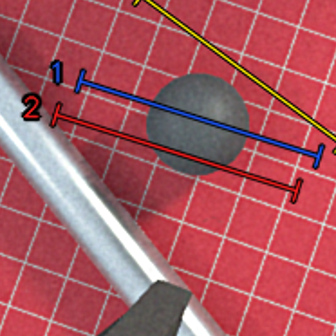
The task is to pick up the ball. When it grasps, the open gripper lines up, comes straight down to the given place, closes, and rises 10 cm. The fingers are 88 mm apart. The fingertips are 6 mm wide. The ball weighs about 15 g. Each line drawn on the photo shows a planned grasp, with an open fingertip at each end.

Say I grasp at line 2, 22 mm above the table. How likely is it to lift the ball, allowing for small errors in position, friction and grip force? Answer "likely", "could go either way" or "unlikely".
unlikely
